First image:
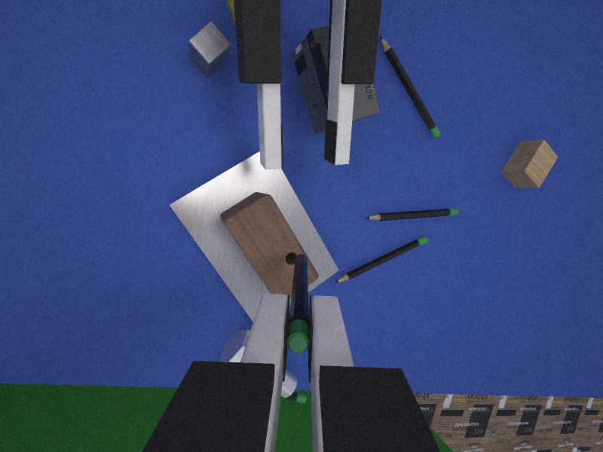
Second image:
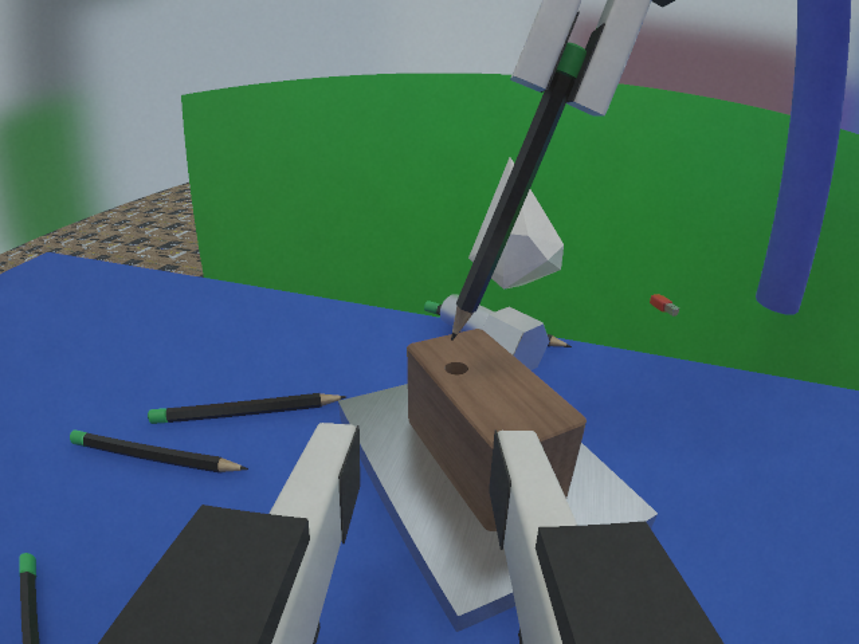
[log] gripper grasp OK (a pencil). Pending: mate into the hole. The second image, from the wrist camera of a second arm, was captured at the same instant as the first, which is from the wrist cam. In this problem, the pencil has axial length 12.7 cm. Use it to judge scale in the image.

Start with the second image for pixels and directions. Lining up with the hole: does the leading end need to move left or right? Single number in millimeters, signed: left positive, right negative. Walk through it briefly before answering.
Leading end at [451, 340], hole at [456, 368]
Gap along the axis ≈ 19.6 mm
Pushed straight in, it lands at [450, 378]
Its miss has a component of 5.3 px left
Scale that way ≈ 2.24 px/mm
Offset = 5.3 / 2.24 = 2.4 mm
So: -2.4
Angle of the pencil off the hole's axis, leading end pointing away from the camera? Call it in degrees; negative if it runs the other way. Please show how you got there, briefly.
If it were straight, the pencil would be seen about 61° from end-on
It's seen about 64° from end-on
Its rear end leans 64 - 61 = 3° farther from the camera, so its leading end points closer to the camera
So: -3
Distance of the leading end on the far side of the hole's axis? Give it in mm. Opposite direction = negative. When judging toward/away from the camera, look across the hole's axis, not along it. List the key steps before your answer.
The second image: leading end at [451, 340], hole at [456, 368]
The first image: leading end at [301, 253], hole at [291, 258]
Let g be the gap along the axis, d the offset away from the second image's camera, and s the offset to the right in the second image
s ≈ -2.4 mm
In the second image it looks 11.7 mm out along the axis: 0.84 g + 0.54 d = 11.7
In the first image it looks -8.1 mm across the axis (down is positive): 0.72 d + 0.69 s = -8.1
Solving: g = 19.7 mm, d = -9.0 mm
So: -9.0
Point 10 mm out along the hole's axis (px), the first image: [295, 261]
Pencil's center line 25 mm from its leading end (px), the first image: [301, 263]
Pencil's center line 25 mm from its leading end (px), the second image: [474, 288]
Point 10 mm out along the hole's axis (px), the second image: [457, 349]
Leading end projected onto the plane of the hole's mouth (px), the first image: [293, 248]
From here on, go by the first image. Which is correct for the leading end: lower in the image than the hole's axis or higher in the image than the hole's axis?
Higher
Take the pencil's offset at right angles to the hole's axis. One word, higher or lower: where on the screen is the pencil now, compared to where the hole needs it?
higher
